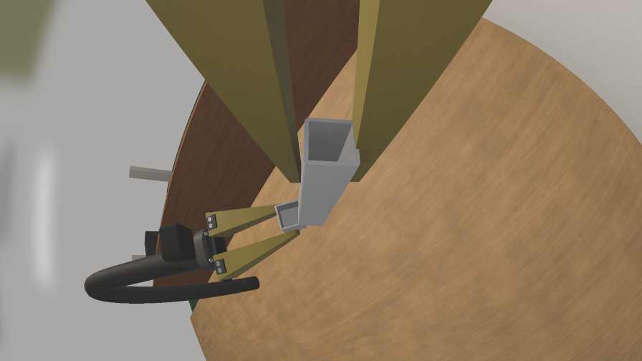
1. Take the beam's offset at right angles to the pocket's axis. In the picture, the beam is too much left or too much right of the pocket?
Too much right

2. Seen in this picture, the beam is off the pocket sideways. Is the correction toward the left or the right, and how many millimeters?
Toward the left, 20.3 mm

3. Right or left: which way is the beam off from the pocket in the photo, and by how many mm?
Right, 20.3 mm

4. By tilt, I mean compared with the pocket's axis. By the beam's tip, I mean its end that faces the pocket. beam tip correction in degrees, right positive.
6

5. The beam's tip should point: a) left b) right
b

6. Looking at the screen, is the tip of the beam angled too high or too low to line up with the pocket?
Too low

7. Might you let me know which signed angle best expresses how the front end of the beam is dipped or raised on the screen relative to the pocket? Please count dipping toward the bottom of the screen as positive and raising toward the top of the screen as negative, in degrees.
+2°

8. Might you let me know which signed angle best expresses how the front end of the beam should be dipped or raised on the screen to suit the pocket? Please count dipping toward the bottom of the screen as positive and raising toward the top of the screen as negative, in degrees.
-2°

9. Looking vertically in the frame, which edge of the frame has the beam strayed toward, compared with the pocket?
The bottom edge

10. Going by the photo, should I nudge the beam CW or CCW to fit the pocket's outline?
Nudge it 16° CCW.

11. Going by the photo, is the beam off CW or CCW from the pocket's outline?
It's off 16° CW.

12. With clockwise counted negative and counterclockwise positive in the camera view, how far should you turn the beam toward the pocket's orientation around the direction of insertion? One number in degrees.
+16°
